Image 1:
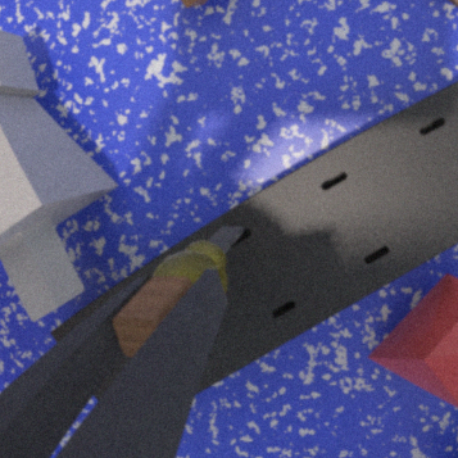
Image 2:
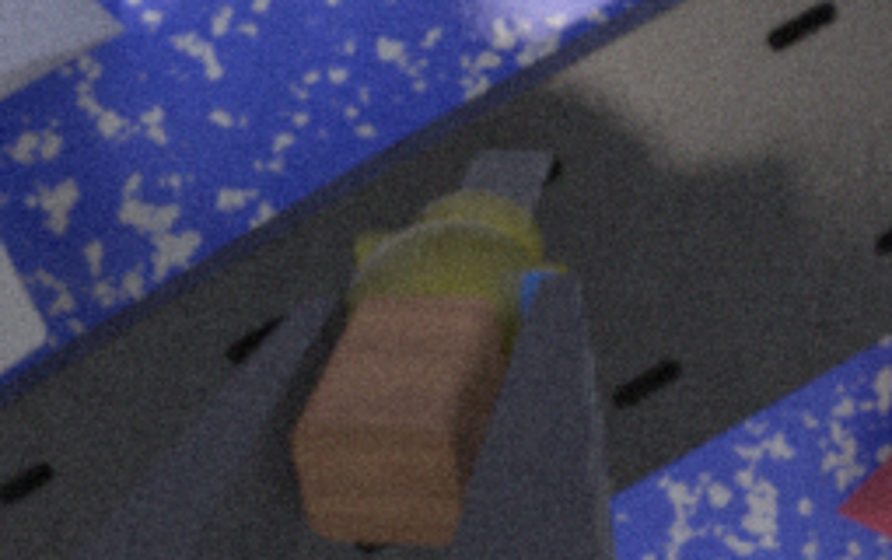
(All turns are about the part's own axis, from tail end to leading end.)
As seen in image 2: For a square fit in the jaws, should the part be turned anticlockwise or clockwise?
Anticlockwise

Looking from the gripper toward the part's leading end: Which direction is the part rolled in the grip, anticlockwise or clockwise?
Clockwise

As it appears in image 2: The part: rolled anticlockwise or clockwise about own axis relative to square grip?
Clockwise

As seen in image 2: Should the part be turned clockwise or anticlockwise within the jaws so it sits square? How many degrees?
Anticlockwise, 6 degrees
